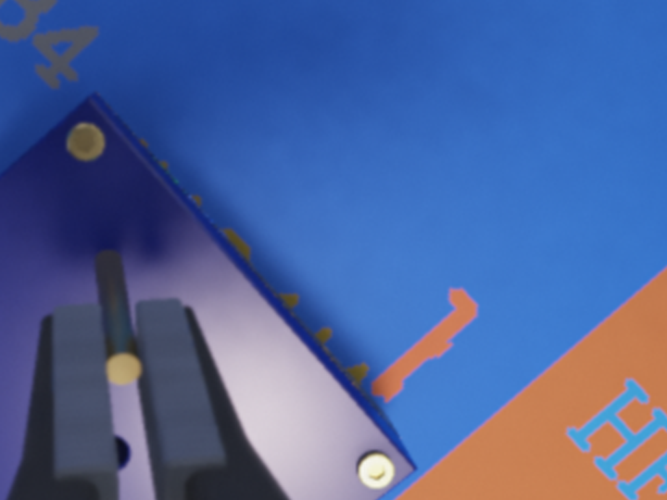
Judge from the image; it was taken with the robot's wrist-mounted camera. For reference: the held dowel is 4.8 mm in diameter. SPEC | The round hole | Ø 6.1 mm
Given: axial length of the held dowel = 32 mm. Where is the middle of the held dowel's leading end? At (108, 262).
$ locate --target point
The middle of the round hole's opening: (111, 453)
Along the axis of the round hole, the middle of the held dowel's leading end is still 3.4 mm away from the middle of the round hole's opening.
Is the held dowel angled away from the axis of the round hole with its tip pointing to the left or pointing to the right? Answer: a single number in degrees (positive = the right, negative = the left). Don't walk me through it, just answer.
-10
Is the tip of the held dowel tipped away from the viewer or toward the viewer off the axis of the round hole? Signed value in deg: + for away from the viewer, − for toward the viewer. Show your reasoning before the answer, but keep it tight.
Tip at (108, 262)
30 mm back along its center line: (121, 361)
If it were straight, that would be at (93, 313)
The difference has a component of 43.9 px away from the viewer
At about 7.1 px/mm, that's 43.9 / 7.1 = 6.2 mm
Its tail end leans asin(6.2 / 30) = 12° that way, so its tip points toward the viewer
Answer: -12
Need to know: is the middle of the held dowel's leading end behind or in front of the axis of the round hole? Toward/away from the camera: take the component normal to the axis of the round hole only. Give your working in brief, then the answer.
Tip at (108, 262), round hole at (111, 453)
Gap along the axis ≈ 3.4 mm
Pushed straight in, it lands at (109, 257)
Its miss has a component of 191.4 px toward the viewer
Scale that way ≈ 5.55 px/mm
Offset = 191.4 / 5.55 = 34.5 mm
Answer: In front
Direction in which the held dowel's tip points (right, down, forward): [-0.09, -0.35, 0.93]
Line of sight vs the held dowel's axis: 27 deg
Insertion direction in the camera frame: [0.04, -0.13, 0.99]
